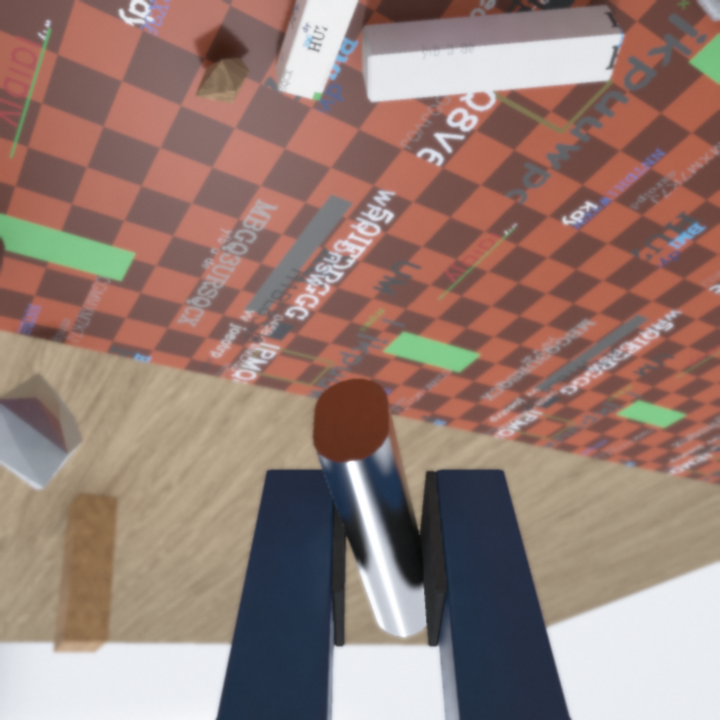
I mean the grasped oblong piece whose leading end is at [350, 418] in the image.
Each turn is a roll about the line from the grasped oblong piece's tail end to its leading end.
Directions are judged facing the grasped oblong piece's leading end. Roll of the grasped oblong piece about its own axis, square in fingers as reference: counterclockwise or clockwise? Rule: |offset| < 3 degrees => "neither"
neither
